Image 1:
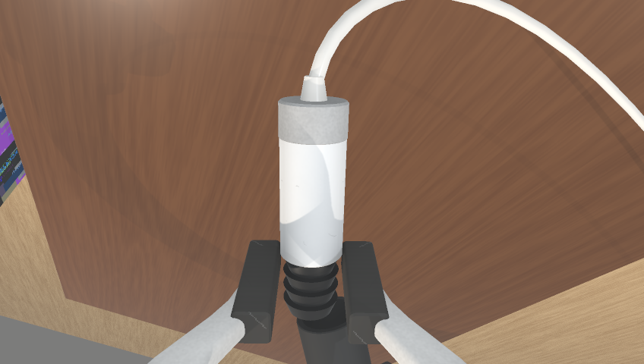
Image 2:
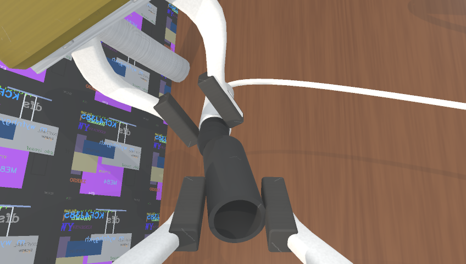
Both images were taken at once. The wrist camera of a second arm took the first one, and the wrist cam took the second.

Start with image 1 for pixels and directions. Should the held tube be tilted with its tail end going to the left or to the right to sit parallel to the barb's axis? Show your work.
Leading end at (327, 313)
10 mm back along its center line: (334, 340)
If it were straight, that would be at (327, 339)
The difference has a component of 6.9 px to the right
At about 3.09 px/mm, that's 6.9 / 3.09 = 2.2 mm
Its tail end leans asin(2.2 / 10) = 13° that way, so its leading end points to the left
Answer: left

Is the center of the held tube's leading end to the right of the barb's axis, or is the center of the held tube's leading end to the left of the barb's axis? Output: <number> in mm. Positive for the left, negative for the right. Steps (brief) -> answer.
Leading end at (327, 313), barb at (310, 307)
Gap along the axis ≈ 3.9 mm
Pushed straight on, it lands at (328, 302)
Its miss has a component of 17.8 px to the right
Scale that way ≈ 3.22 px/mm
Offset = 17.8 / 3.22 = 5.5 mm
Answer: -5.5

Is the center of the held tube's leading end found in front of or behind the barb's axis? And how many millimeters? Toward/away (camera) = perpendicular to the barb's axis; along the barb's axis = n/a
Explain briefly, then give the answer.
Image 1: leading end at (327, 313), barb at (310, 307)
Image 2: leading end at (223, 154), barb at (211, 149)
Let g be the gap along the axis, d the offset away from image 1's camera, and s the offset to the right in image 1
s ≈ 5.5 mm
In image 1 it looks 1.6 mm out along the axis: 0.82 g - 0.57 d + 0.01 s = 1.6
In image 2 it looks 1.3 mm out along the axis: 0.6 g + 0.61 d - 0.51 s = 1.3
Solving: g = 3.9 mm, d = 2.9 mm
Answer: 2.9 mm behind

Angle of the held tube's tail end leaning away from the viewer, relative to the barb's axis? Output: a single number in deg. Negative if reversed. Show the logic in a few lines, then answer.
Leading end at (327, 313)
10 mm back along its center line: (334, 340)
If it were straight, that would be at (327, 339)
The difference has a component of 1.3 px toward the viewer
At about 2.05 px/mm, that's 1.3 / 2.05 = 0.6 mm
Its tail end leans asin(0.6 / 10) = 3° that way, so its leading end points away from the viewer
Answer: -3
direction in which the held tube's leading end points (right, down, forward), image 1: [-0.20, -0.95, -0.24]
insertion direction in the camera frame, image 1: [0.02, -0.95, -0.31]
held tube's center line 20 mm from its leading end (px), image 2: (228, 175)
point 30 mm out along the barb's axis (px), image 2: (205, 191)
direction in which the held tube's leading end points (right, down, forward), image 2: [-0.13, -0.40, 0.91]
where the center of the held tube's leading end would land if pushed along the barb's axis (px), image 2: (224, 149)

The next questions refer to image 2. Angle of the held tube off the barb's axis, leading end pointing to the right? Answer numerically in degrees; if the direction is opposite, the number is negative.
-8

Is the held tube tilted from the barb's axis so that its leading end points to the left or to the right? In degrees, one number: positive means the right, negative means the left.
-8
